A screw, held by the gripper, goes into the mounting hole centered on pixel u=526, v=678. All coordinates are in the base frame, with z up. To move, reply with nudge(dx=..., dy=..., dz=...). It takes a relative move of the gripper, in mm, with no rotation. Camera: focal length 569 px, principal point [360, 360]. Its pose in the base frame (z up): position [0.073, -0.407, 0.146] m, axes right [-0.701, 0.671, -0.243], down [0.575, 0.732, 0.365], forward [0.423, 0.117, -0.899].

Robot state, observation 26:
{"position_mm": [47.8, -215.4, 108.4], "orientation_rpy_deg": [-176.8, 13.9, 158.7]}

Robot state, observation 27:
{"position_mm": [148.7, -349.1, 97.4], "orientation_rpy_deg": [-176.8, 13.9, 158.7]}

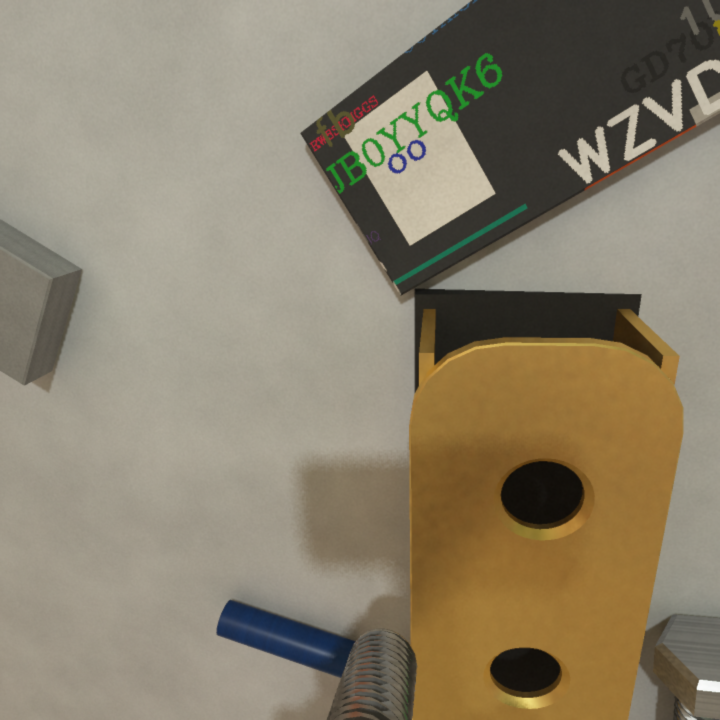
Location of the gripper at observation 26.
[47.8, -215.4, 108.4]
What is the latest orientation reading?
[-176.8, 13.9, 158.7]
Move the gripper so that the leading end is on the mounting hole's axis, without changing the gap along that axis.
nudge(dx=-16.6, dy=32.8, dz=-3.9)
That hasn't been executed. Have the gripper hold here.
nudge(dx=0.0, dy=0.0, dz=0.0)
